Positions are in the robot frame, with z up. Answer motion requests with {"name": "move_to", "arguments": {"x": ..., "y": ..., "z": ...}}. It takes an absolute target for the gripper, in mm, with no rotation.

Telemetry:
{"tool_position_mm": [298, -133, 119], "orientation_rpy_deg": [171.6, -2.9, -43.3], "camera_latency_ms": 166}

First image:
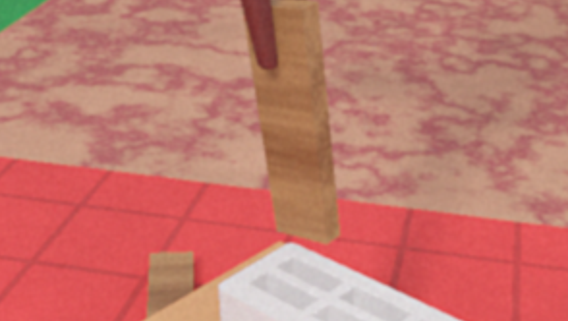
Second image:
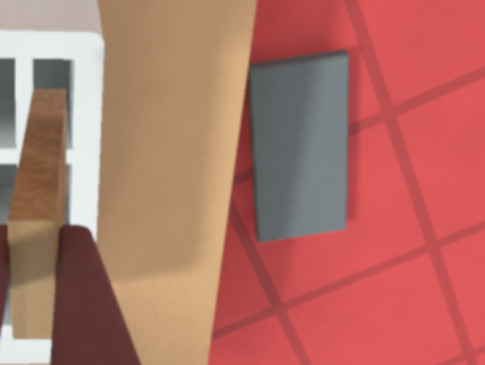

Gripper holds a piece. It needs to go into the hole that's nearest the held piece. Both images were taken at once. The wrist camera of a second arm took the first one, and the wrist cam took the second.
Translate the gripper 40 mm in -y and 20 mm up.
{"name": "move_to", "arguments": {"x": 298, "y": -173, "z": 139}}
